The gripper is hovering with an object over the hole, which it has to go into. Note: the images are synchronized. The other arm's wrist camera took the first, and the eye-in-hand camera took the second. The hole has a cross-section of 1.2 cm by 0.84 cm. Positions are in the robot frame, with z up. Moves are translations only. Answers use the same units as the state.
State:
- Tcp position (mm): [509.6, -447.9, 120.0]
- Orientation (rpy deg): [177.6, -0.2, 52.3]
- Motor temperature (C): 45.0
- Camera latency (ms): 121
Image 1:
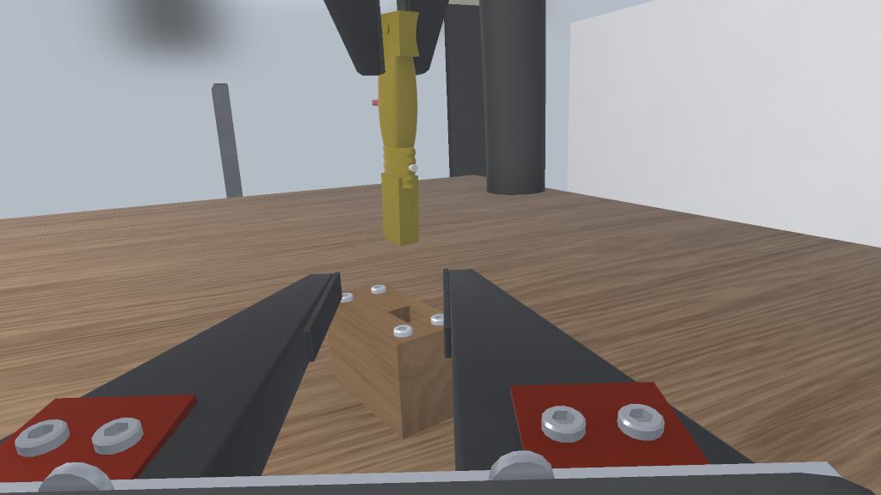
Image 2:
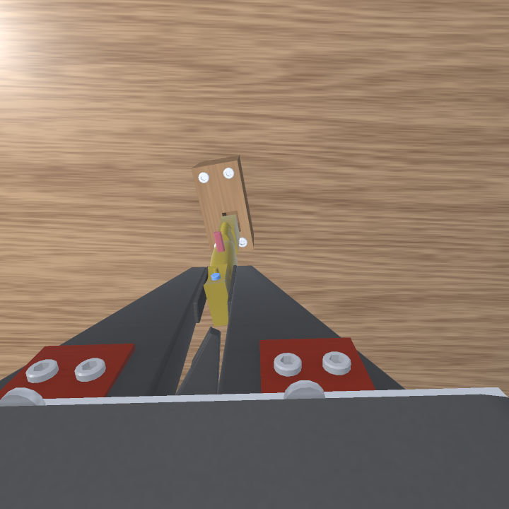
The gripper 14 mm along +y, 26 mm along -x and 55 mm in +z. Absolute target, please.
[483.6, -433.9, 175.0]
